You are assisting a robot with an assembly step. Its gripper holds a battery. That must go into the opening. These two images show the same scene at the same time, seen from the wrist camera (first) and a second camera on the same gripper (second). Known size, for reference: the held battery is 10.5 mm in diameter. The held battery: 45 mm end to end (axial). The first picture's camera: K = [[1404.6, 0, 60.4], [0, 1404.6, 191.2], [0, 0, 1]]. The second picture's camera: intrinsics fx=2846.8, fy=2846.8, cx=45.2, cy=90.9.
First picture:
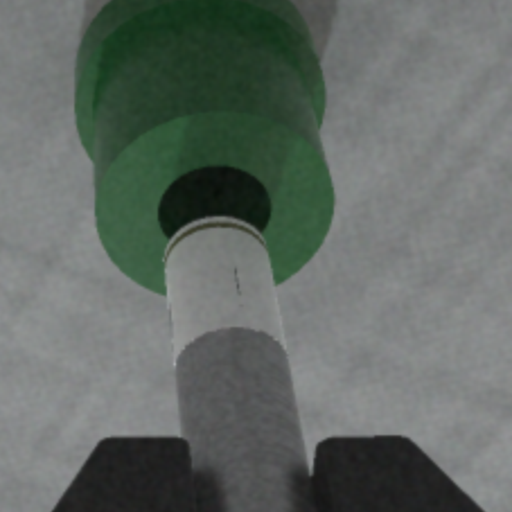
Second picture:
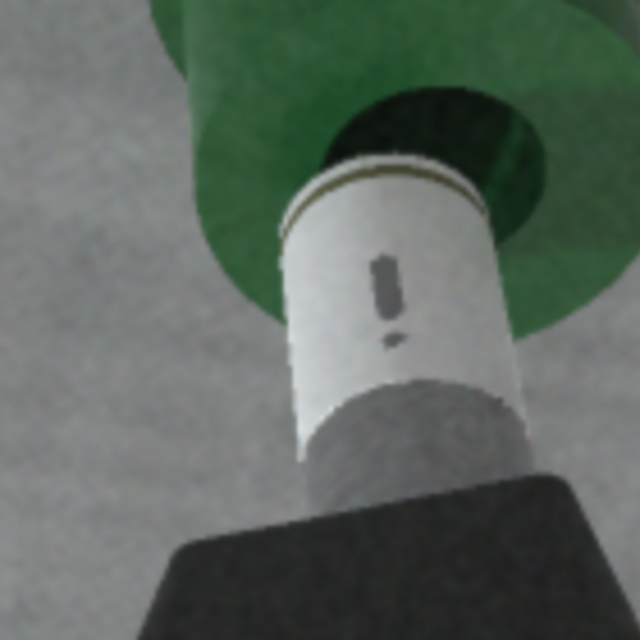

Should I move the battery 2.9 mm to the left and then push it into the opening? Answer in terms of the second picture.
Not yet. That move goes the wrong way. Shift the battery 2.9 mm to the right. Then push it straight in.
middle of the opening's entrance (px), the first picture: (214, 211)
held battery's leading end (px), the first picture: (215, 255)
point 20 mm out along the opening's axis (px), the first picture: (233, 344)
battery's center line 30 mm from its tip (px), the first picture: (247, 479)
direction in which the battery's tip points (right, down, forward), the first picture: [0.00, -0.59, 0.81]
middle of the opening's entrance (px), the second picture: (433, 177)
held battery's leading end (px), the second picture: (383, 232)
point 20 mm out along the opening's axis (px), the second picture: (480, 448)
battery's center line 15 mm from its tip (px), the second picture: (413, 438)
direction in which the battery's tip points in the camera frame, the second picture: [0.00, -0.59, 0.80]
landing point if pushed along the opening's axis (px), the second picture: (377, 188)
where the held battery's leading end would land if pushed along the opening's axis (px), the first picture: (212, 234)
